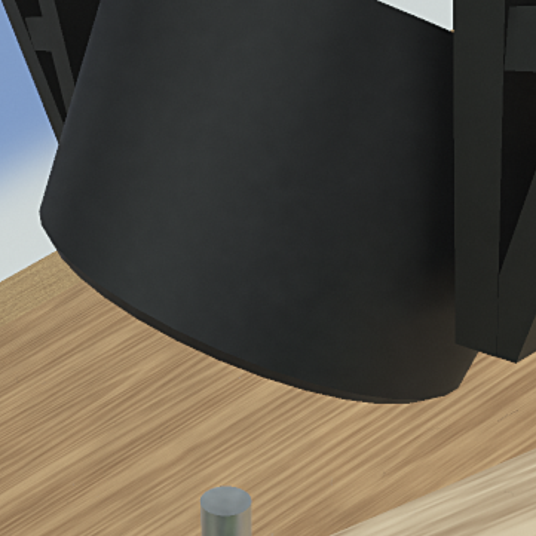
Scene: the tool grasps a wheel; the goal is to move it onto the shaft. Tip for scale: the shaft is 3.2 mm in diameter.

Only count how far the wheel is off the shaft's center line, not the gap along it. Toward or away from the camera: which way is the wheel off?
Away from the camera
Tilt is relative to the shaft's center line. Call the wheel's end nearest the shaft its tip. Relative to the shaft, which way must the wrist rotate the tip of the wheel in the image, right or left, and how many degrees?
Right, 21.9 degrees
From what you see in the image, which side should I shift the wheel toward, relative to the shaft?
The left
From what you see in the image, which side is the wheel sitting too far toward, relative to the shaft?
The right
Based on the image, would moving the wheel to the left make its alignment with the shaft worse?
No
